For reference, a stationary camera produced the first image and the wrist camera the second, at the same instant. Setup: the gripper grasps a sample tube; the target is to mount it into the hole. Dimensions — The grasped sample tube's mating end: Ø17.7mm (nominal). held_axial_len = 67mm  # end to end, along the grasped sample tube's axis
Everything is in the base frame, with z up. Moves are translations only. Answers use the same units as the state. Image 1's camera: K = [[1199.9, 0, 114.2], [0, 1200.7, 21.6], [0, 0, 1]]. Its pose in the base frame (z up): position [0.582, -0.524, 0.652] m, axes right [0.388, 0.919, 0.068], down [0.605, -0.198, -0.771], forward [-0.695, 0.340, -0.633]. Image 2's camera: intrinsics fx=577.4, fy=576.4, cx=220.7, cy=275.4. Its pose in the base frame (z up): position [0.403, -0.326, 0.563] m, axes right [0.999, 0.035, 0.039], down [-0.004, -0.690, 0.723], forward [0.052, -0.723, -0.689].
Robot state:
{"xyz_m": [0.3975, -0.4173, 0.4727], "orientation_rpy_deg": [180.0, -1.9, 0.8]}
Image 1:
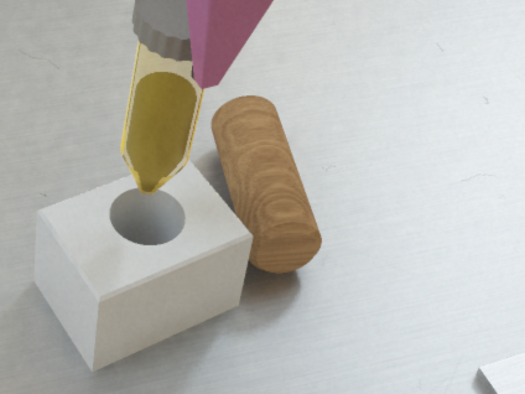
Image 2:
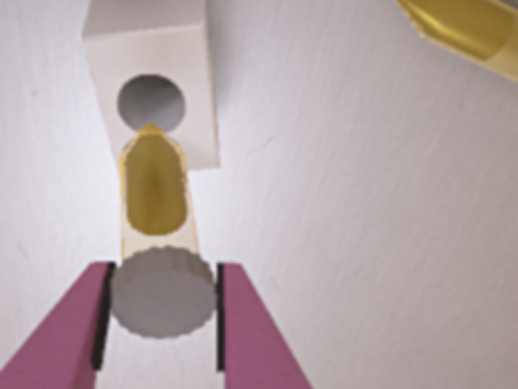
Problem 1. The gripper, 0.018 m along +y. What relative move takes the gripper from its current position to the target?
[0.0000, 0.0180, 0.0000]
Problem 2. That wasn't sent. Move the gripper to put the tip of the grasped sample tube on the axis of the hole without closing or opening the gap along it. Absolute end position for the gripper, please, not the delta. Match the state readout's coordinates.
[0.3975, -0.4162, 0.4727]
